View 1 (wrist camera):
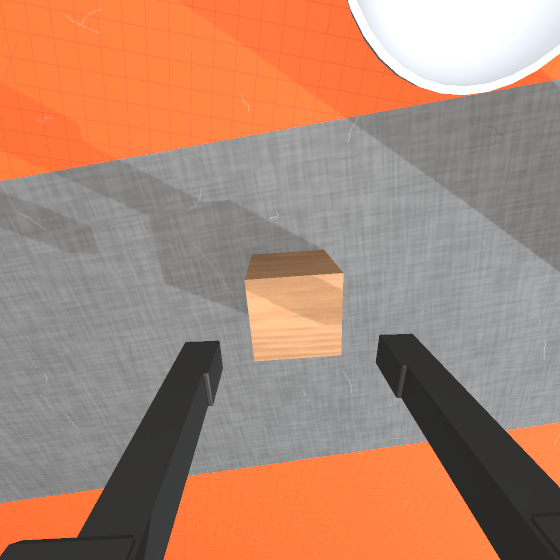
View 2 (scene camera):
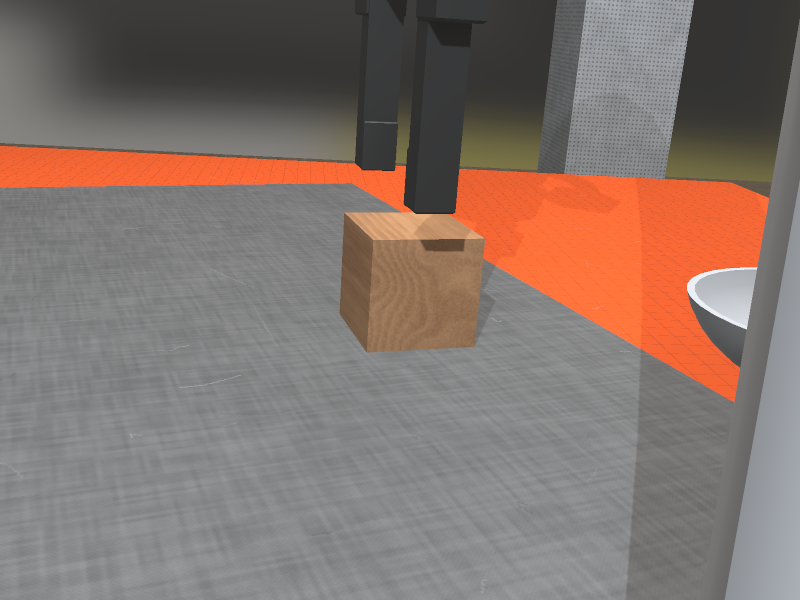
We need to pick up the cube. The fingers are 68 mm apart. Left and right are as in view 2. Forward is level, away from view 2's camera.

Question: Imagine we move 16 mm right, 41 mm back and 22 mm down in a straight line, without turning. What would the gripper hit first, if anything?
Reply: The cube
